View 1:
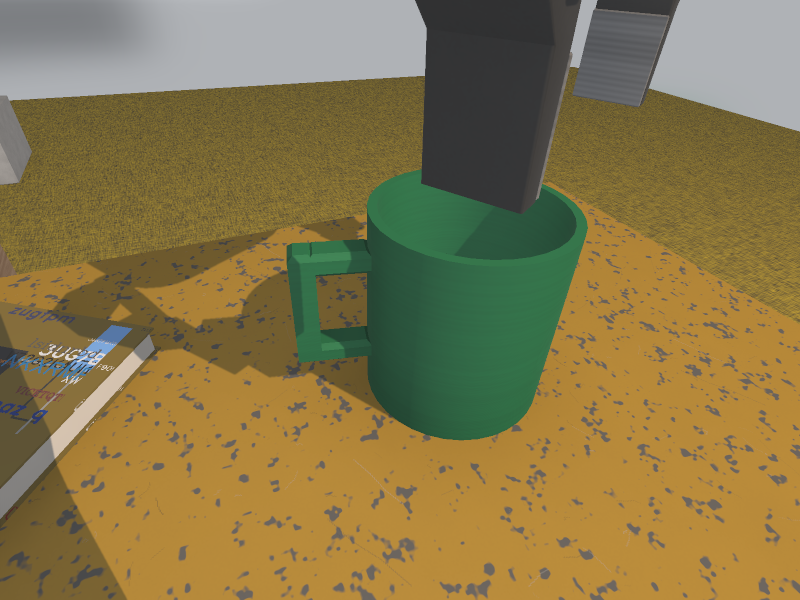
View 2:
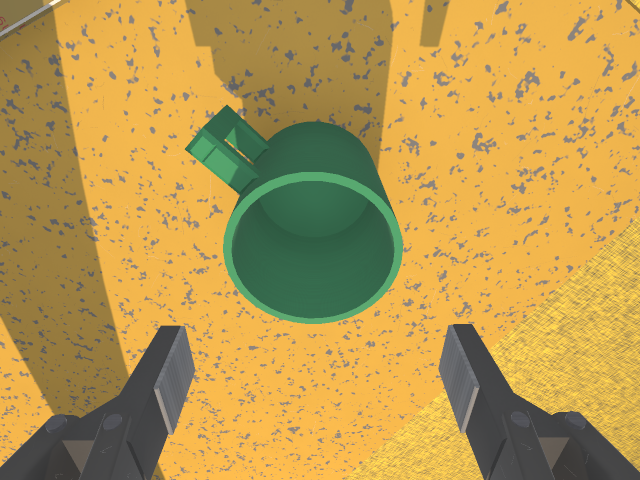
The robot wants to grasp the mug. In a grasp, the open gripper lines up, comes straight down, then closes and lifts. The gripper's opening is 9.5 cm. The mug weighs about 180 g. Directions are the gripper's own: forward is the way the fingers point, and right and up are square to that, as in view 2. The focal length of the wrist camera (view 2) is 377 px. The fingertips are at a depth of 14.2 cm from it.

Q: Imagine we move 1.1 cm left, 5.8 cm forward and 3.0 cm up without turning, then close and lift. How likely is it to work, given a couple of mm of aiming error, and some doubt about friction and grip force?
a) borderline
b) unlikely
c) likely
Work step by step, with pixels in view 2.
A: Open fingertips: (191, 208) and (394, 207)
Their height above the table: 5.0 cm
Way in: clear.
The fingers overlap it by 2.9 cm from their tips.
Width at the pads: 7.3 cm
Once gripped, the pads press on it head-on.
Weight: about 180 g
Center of mass: (305, 201), 0.6 cm horizontally from the middle of where it's gripped
The pads can hold that.
Answer: c

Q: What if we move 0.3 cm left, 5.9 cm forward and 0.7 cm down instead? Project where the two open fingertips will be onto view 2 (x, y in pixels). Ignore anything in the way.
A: (219, 273) and (402, 272)

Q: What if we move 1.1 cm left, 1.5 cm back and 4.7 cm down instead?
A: (172, 460) and (406, 458)

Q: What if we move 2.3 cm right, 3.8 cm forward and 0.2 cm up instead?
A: (263, 283) and (468, 282)
